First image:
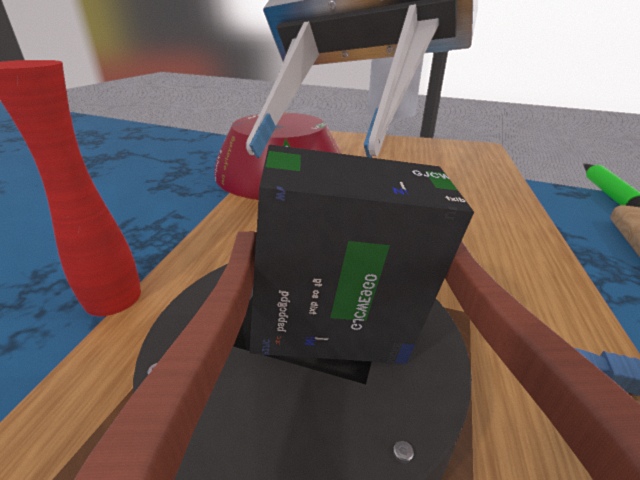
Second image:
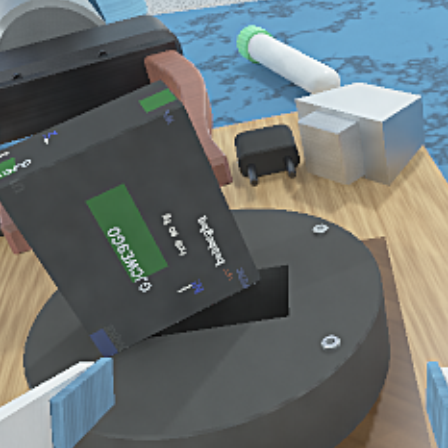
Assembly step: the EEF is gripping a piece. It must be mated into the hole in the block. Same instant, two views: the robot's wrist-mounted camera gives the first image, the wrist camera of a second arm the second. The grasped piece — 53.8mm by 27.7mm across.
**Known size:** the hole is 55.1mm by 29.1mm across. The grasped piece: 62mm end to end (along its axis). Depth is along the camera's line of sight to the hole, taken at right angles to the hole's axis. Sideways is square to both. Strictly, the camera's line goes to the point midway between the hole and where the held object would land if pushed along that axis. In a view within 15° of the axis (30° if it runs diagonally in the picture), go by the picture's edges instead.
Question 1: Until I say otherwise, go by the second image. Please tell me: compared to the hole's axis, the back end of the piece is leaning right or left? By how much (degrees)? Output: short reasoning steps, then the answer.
Lower end at (175, 298)
50 mm back along its center line: (103, 167)
If it were straight, that would be at (127, 161)
The difference has a component of 24.7 px left
At about 3.59 px/mm, that's 24.7 / 3.59 = 6.9 mm
Its back end leans asin(6.9 / 50) = 8° that way, so its lower end points right
So: Left, 8°
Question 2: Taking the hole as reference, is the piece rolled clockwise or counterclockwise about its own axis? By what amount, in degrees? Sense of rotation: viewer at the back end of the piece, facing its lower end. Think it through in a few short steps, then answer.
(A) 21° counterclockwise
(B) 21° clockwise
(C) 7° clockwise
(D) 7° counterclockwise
Across its lower end, its midline runs from (100, 336) to (247, 262)
Matched to the hole, that would run from (101, 319) to (251, 277)
So it's rolled about 21° counterclockwise
So: A
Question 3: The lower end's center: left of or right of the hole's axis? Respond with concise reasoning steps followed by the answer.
Lower end at (175, 298), hole at (206, 301)
Gap along the axis ≈ 4.2 mm
Pushed straight in, it lands at (178, 308)
Its miss has a component of 28.6 px left
Scale that way ≈ 3.07 px/mm
Offset = 28.6 / 3.07 = 9.3 mm
So: Left
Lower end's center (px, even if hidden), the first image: (327, 328)
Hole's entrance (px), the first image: (302, 332)
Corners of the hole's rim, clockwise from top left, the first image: (254, 293), (381, 323), (365, 384), (218, 342)
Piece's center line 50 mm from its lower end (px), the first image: (354, 211)
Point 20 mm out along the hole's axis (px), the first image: (302, 292)
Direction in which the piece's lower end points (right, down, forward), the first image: [-0.15, 0.82, 0.56]
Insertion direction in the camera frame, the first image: [-0.01, 0.84, 0.54]
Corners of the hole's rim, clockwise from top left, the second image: (132, 288), (287, 264), (289, 316), (118, 342)
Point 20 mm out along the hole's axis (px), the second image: (190, 252)
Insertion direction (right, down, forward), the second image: [0.13, 0.78, 0.61]
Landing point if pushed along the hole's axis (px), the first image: (327, 336)
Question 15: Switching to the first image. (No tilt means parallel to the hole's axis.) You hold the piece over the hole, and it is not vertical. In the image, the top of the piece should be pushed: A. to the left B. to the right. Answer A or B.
A
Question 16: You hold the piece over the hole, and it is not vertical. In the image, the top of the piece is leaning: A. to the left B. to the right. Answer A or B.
B
